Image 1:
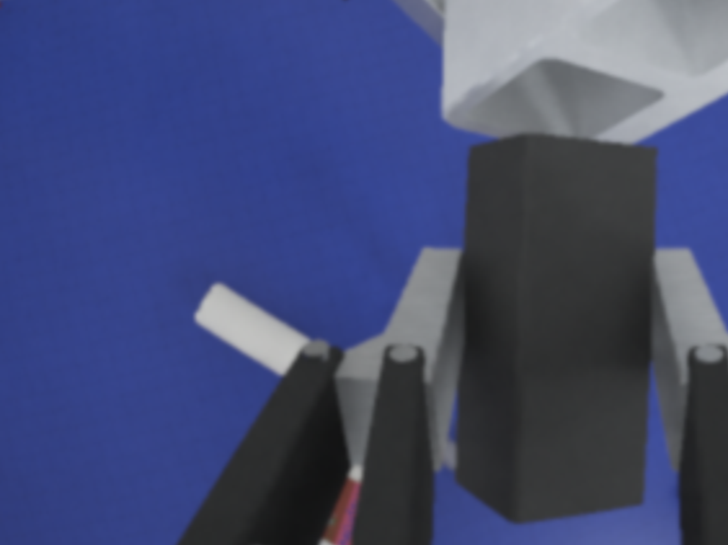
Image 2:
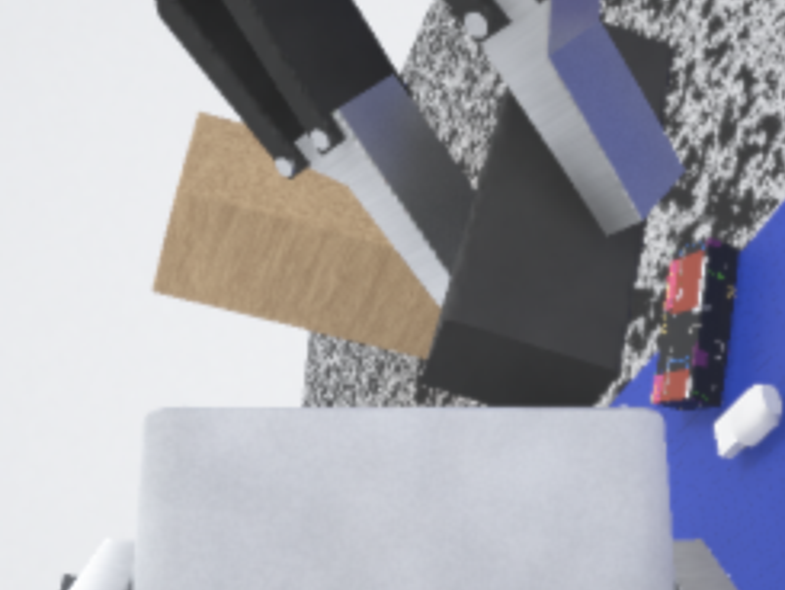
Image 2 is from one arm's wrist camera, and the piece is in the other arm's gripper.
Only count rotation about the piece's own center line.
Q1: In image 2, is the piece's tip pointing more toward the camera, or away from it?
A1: toward

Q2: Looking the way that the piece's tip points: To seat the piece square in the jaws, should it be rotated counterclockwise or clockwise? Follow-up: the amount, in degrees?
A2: 29.1° counterclockwise
